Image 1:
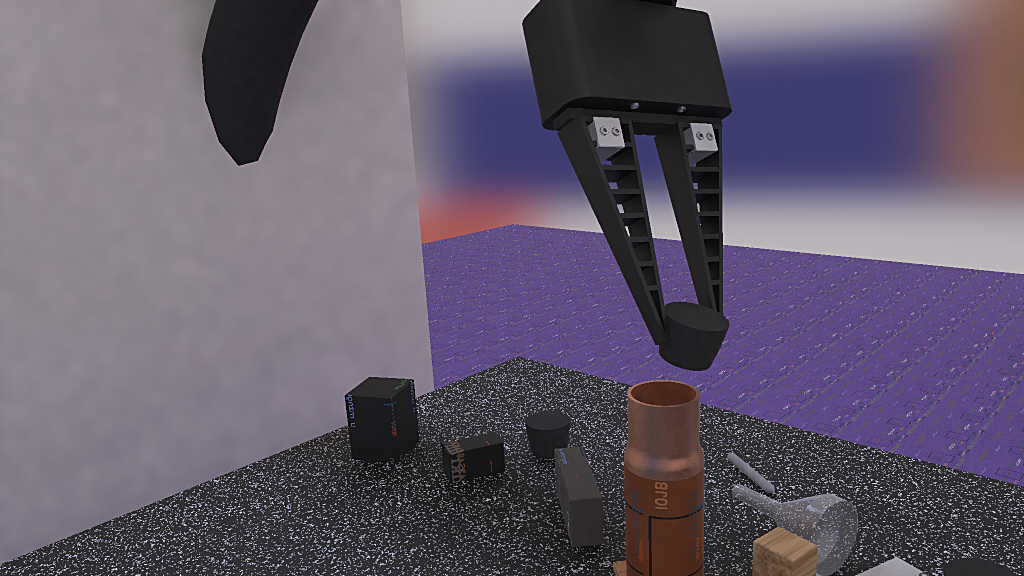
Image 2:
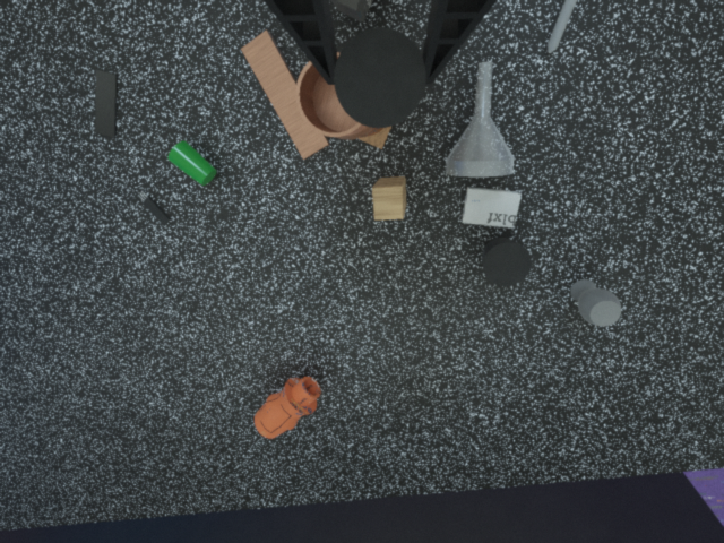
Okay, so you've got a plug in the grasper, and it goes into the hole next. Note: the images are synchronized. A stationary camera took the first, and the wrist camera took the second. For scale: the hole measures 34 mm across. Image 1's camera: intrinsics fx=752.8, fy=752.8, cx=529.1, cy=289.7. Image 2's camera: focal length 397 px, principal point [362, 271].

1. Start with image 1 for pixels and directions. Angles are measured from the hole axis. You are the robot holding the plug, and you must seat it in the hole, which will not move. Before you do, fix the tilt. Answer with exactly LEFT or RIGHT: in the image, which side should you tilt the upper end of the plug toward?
LEFT
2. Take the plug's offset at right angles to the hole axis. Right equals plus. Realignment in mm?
-11.5 mm
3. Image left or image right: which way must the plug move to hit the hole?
Image left
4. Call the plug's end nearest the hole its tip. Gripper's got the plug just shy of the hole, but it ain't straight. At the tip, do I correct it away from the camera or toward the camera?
Toward
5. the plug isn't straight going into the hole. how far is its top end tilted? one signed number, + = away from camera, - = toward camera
-6°
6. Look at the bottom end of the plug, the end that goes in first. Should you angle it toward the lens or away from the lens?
toward
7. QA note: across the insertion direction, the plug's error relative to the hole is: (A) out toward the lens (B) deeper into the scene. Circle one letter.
B
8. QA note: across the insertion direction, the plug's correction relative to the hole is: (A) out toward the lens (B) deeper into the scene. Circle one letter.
A
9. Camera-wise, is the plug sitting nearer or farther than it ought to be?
farther
